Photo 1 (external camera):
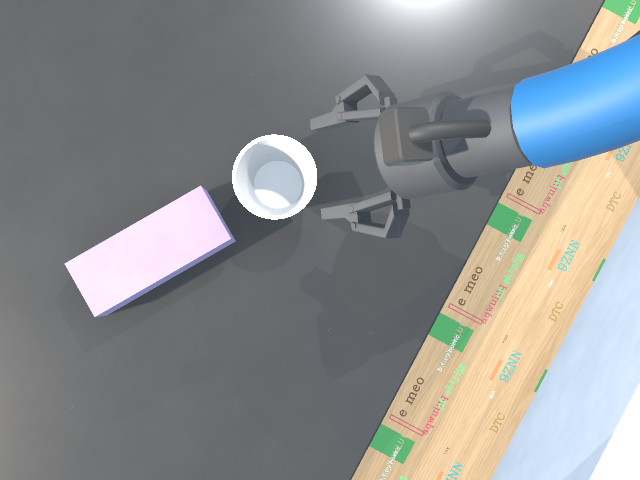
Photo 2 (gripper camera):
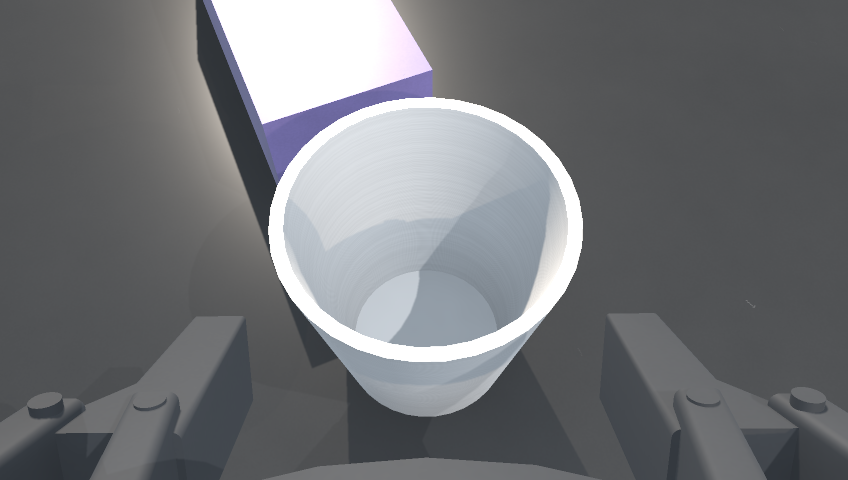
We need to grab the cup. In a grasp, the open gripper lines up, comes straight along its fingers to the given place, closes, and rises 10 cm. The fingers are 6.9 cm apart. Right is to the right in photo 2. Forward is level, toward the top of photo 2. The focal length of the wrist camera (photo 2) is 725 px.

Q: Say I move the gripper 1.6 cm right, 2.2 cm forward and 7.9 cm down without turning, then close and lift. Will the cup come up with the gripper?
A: No.
